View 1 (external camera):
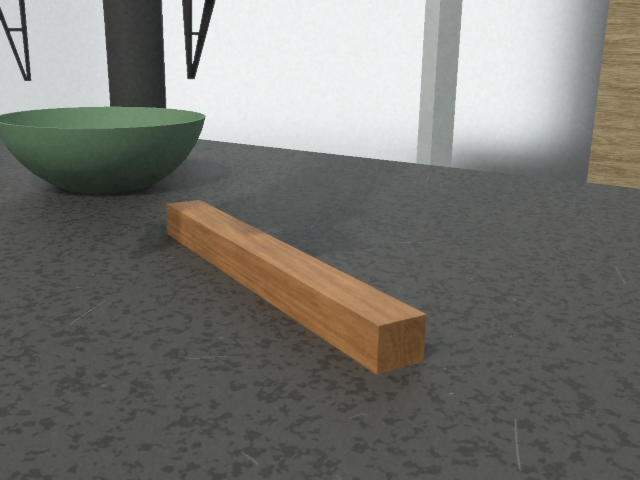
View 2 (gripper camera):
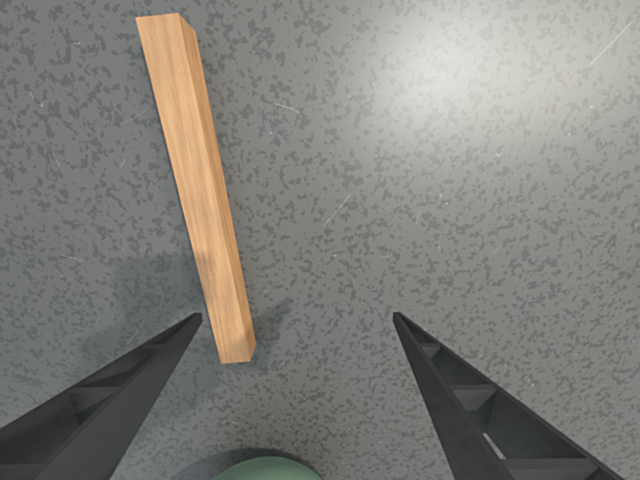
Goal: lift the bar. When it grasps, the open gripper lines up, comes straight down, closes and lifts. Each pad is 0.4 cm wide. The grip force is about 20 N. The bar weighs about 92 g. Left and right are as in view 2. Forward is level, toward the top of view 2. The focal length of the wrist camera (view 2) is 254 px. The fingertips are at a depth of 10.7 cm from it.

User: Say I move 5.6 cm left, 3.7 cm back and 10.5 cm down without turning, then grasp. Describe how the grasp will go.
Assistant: It's held firmly, and lifts cleanly.

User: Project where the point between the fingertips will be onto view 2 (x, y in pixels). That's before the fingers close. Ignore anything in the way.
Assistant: (241, 284)

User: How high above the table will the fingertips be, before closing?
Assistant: 1.2 cm

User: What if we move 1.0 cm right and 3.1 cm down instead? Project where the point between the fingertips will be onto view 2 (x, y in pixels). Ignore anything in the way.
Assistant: (320, 283)

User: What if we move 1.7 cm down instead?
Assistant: (300, 296)

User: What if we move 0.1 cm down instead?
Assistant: (298, 314)

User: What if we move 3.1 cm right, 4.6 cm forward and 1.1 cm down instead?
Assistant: (372, 204)

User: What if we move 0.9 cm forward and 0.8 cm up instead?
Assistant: (295, 308)

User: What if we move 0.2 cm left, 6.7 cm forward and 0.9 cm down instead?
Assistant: (289, 147)

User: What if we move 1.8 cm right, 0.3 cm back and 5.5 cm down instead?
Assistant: (332, 270)

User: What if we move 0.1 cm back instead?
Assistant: (298, 318)
